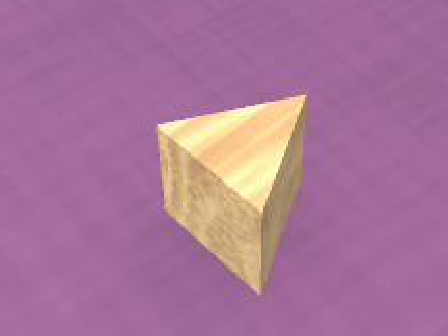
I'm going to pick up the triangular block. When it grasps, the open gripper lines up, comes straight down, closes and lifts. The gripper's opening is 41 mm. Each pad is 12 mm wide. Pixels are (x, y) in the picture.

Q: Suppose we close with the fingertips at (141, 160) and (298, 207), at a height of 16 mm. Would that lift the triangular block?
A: Yes
